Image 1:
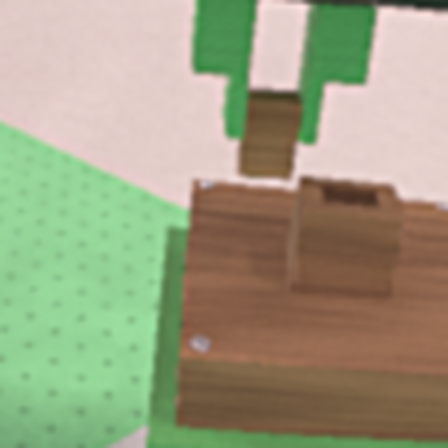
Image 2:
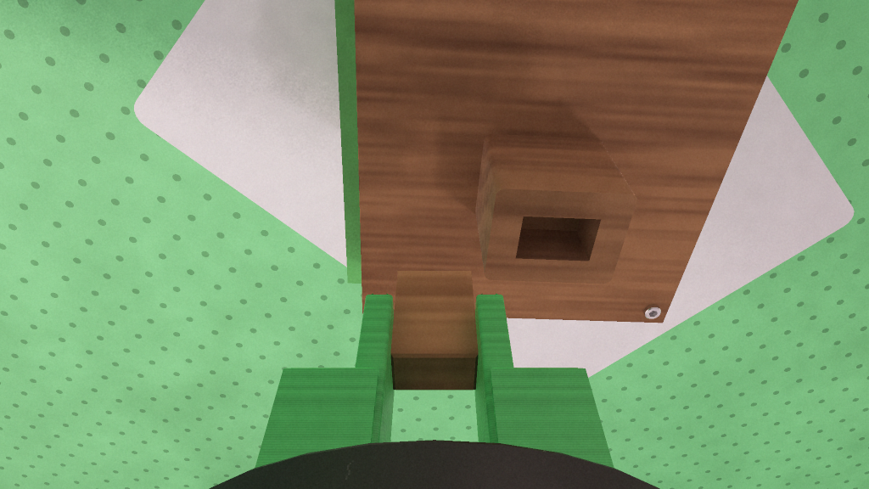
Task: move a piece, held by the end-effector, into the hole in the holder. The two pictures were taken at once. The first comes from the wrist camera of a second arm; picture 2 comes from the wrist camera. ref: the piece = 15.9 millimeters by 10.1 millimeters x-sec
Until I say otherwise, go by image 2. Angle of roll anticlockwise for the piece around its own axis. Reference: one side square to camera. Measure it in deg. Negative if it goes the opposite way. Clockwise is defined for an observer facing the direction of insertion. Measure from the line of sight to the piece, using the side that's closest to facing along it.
0

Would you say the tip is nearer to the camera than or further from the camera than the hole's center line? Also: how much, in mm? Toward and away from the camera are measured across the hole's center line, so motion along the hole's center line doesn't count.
0 mm

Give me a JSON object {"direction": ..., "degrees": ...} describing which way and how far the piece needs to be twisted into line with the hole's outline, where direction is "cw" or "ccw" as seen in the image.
{"direction": "cw", "degrees": 3}

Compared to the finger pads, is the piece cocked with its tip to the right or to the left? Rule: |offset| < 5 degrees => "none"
none
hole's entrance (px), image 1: [350, 196]
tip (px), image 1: [264, 172]
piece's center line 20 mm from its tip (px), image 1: [271, 109]
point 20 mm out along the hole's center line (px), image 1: [360, 136]
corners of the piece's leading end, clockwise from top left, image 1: [237, 164], [287, 167], [290, 180], [239, 177]
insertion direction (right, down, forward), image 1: [-0.17, 0.90, 0.40]
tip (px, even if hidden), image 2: [434, 286]
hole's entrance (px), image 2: [557, 239]
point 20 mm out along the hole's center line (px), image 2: [577, 297]
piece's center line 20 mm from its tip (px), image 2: [434, 355]
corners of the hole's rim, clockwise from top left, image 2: [523, 216], [601, 219], [589, 261], [515, 258]
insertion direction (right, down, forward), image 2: [-0.02, -0.58, 0.81]
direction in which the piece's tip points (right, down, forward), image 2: [0.00, -0.60, 0.80]
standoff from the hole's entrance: 9 mm
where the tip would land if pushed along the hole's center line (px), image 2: [433, 262]
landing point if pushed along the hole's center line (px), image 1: [260, 199]

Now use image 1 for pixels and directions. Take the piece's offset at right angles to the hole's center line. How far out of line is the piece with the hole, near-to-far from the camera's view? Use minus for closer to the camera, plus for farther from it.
-11 mm

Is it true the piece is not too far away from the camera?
Yes

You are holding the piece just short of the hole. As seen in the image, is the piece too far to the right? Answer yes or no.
No
